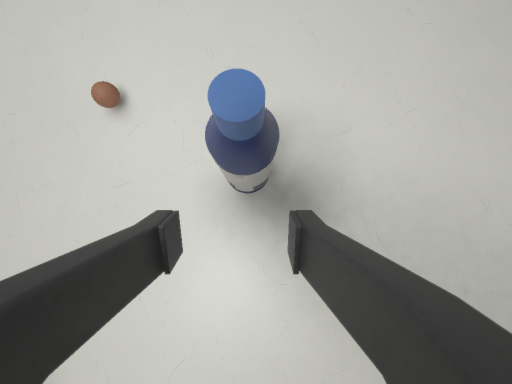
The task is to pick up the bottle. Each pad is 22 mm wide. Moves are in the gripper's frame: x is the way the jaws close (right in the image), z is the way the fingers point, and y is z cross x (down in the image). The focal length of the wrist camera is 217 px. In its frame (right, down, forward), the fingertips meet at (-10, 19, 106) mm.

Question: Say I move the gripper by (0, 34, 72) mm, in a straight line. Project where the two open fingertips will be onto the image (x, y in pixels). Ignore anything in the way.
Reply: (213, 228) and (274, 228)

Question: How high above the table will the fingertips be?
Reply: 61 mm

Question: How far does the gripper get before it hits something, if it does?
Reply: All the way
